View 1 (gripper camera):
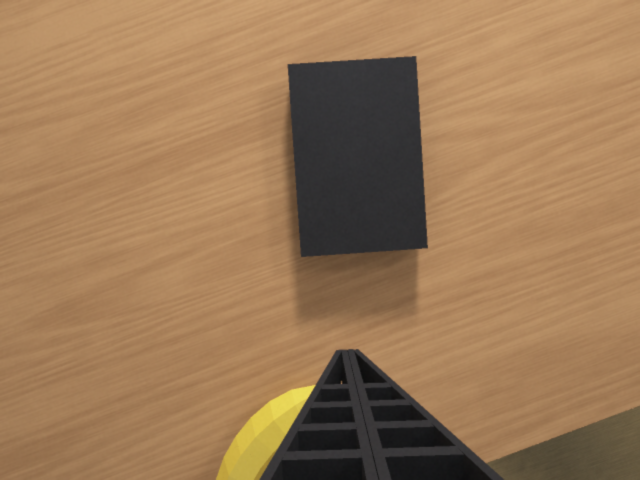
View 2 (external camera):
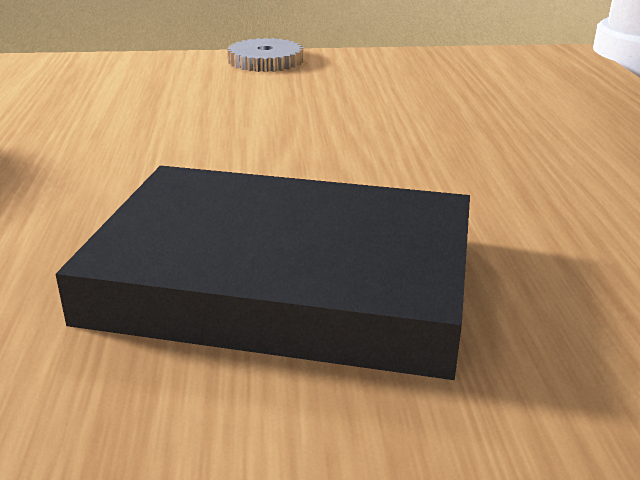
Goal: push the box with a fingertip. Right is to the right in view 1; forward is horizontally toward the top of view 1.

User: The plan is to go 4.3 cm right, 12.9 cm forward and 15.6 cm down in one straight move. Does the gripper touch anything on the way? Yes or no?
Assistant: Yes
